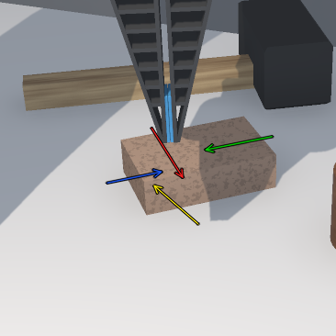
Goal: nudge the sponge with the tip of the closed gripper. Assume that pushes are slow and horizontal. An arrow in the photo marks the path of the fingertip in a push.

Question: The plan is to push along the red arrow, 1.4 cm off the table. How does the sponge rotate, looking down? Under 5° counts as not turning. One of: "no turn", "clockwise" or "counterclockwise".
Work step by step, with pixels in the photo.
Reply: The push goes from [151, 128] to [182, 177].
In the photo, it goes mostly down.
The center of mass is at [197, 163].
The push's line passes left of the center of mass.
Pushing down, left of the center of mass, turns it counterclockwise.
Answer: counterclockwise
